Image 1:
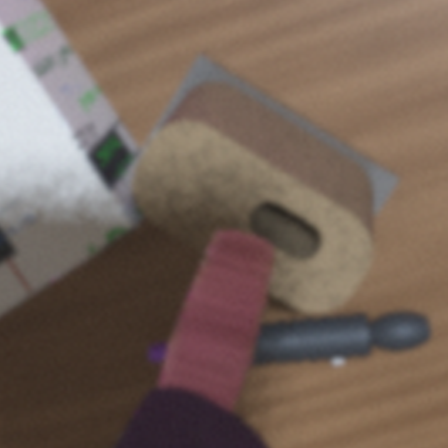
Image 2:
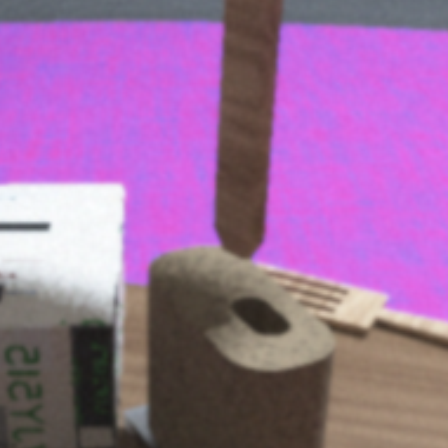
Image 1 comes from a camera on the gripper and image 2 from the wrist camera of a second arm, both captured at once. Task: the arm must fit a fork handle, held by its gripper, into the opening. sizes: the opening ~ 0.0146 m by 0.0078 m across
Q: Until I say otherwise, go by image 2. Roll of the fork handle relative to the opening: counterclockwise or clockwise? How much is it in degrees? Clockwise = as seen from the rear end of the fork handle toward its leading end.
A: Counterclockwise, 16.4°

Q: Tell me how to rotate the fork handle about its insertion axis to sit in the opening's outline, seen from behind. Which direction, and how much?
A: Clockwise, 16.4 degrees

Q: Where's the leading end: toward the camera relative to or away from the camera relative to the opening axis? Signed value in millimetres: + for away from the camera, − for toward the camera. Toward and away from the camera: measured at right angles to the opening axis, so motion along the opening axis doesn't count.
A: 4.1

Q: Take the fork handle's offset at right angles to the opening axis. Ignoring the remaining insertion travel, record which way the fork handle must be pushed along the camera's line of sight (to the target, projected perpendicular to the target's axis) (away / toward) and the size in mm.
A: Toward, 4.1 mm
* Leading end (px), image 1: (246, 241)
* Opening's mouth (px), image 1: (285, 231)
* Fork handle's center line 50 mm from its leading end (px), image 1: (207, 360)
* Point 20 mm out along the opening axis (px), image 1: (276, 268)
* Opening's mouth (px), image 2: (260, 316)
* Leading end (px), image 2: (237, 252)
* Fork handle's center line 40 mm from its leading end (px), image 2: (250, 38)
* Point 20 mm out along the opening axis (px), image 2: (267, 217)
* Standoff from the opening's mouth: 10.6 mm
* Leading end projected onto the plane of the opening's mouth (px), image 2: (234, 303)
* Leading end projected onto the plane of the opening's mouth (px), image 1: (252, 222)
